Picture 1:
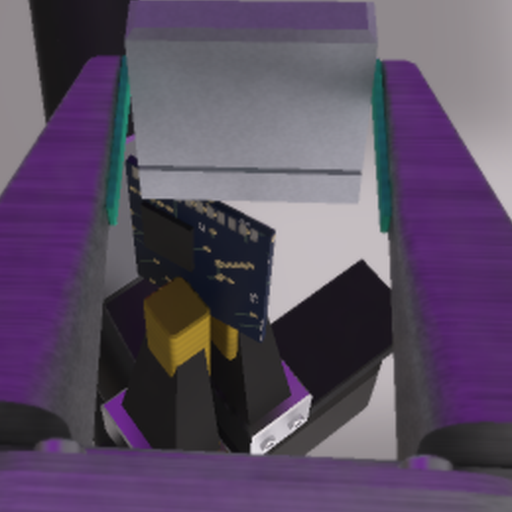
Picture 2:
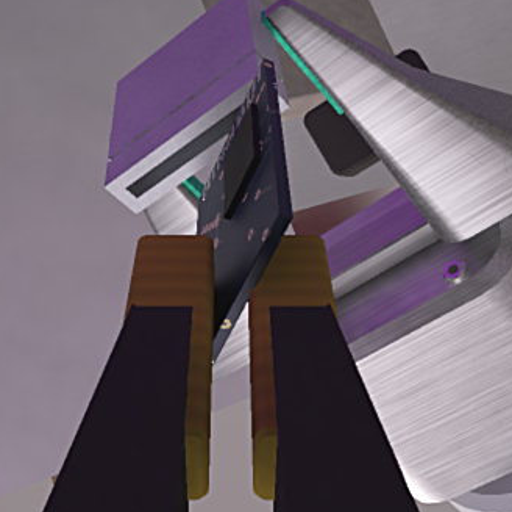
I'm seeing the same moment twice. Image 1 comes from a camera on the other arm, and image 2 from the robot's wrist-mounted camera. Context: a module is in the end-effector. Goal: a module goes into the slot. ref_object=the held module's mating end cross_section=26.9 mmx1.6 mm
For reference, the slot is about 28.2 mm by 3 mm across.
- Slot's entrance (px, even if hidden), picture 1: (249, 180)
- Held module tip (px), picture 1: (198, 194)
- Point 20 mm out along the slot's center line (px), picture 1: (248, 254)
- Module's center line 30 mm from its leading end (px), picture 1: (199, 278)
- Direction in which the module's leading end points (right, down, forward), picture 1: [-0.04, -0.60, -0.80]
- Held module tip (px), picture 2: (234, 134)
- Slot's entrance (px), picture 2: (194, 148)
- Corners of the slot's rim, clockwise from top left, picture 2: (124, 188), (256, 93), (267, 105), (137, 198)
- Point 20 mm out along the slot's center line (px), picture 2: (196, 229)
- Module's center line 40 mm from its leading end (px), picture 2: (235, 303)
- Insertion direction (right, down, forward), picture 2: [-0.06, -0.60, 0.80]
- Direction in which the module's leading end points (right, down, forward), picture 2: [0.00, -0.51, 0.86]
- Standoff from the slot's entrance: 3 mm
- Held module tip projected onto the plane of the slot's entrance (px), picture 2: (232, 122)
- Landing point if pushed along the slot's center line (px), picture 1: (198, 180)

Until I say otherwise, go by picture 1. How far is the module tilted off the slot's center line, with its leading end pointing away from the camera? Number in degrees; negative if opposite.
-7

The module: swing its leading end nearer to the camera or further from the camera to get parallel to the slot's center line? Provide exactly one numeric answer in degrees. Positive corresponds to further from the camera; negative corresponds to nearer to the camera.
7

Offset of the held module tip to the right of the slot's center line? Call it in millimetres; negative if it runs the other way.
-8

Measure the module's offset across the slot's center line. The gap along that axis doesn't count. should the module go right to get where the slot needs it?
yes

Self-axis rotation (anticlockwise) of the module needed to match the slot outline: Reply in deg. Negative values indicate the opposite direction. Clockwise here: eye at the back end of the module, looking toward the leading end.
-28

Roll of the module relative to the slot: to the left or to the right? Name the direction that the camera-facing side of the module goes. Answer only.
Left

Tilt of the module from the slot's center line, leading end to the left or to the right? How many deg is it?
Right, 1°

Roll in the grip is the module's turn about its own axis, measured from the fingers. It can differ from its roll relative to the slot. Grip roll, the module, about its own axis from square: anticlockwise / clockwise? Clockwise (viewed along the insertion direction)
Clockwise

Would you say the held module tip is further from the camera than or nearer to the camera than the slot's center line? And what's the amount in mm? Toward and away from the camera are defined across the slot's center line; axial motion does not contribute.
0 mm
